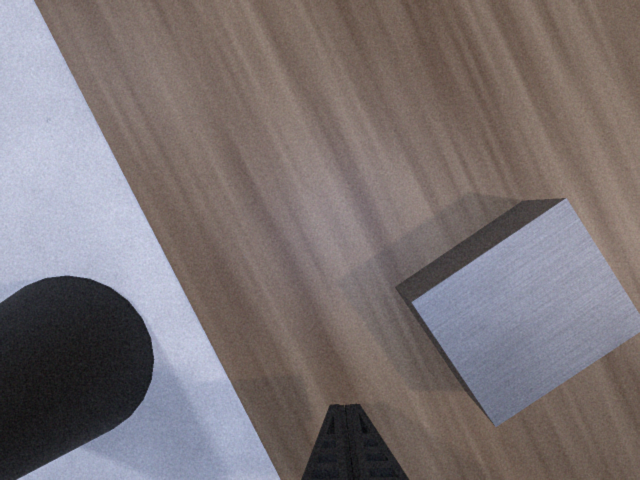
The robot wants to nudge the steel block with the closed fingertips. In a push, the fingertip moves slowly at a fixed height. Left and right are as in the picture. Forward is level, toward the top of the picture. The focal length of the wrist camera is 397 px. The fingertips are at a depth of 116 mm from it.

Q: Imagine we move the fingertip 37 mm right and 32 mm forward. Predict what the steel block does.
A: It slides, and turns clockwise by about 15° (seen from above).

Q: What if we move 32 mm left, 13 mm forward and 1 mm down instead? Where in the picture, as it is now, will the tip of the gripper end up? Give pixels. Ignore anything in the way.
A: (235, 381)
